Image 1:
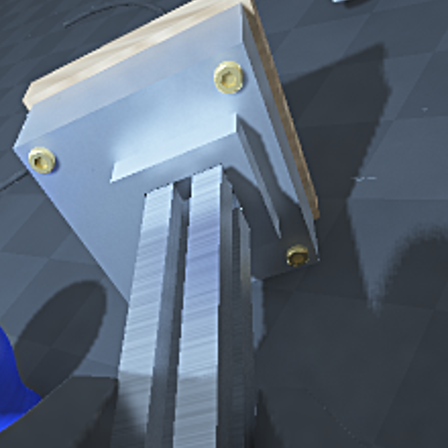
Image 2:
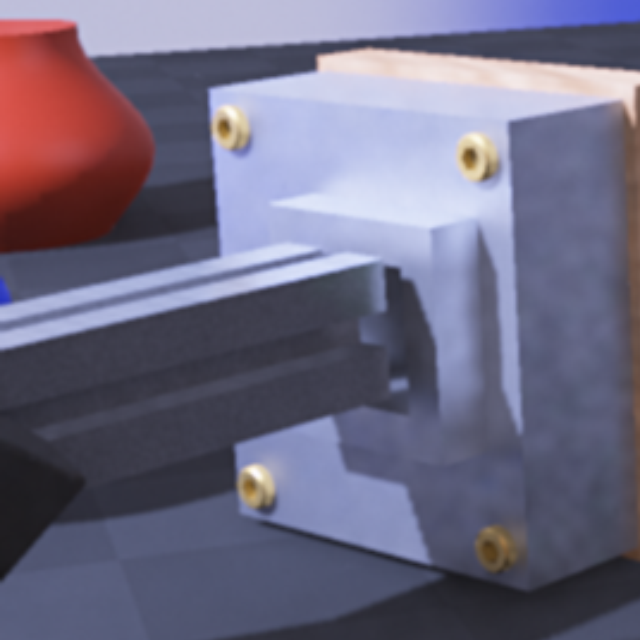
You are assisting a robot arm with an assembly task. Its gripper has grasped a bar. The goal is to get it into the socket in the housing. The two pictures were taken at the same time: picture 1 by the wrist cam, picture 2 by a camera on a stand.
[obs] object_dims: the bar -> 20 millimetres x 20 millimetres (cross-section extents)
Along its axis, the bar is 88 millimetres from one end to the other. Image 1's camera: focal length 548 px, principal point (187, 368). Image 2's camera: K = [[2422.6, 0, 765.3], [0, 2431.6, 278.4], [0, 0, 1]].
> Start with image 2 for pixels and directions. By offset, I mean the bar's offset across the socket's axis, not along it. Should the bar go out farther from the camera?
Yes

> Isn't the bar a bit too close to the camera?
Yes

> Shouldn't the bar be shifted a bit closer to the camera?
No

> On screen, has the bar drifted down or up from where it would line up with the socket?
Up

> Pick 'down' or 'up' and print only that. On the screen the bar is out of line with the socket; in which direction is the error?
up

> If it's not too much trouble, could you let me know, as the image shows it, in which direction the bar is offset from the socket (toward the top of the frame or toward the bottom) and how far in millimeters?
Toward the top of the frame, 2 mm
